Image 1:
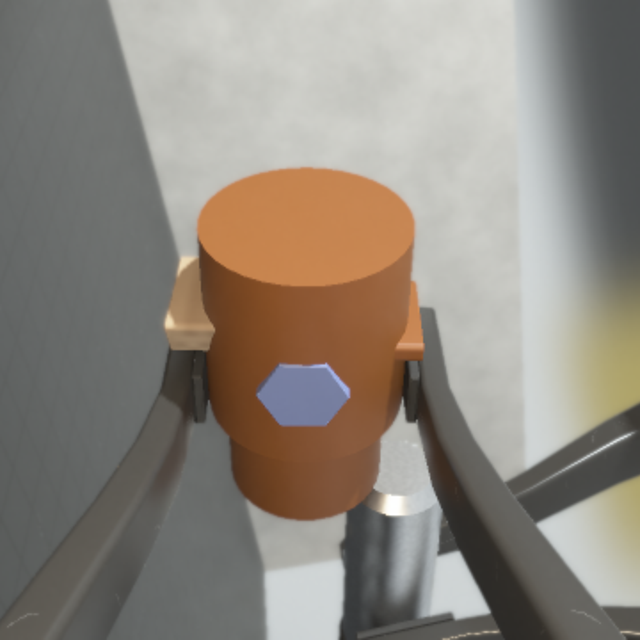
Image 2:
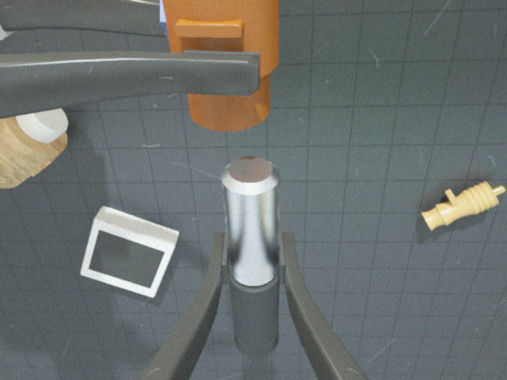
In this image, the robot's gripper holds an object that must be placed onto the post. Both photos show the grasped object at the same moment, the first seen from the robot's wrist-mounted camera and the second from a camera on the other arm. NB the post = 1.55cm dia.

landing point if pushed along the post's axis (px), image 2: (232, 137)
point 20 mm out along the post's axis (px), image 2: (247, 99)
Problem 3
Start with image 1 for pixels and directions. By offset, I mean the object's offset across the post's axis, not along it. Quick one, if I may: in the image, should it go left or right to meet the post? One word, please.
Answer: right
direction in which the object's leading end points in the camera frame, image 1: [-0.01, 0.84, 0.54]
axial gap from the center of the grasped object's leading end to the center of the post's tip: 9 mm
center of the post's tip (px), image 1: (396, 467)
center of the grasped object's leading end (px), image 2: (230, 110)
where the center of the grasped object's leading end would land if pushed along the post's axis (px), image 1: (305, 503)
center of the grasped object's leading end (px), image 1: (305, 461)
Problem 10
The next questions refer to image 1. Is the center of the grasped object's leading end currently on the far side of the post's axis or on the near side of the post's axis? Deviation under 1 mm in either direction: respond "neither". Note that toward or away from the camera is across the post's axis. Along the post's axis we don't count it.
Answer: near side
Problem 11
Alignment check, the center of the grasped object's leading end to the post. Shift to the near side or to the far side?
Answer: far side
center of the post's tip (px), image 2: (250, 169)
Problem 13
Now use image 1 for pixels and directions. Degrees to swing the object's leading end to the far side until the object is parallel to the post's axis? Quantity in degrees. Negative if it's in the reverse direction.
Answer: -1
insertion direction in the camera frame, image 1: [-0.01, 0.85, 0.52]
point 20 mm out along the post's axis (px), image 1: (404, 370)
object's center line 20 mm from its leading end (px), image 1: (305, 357)
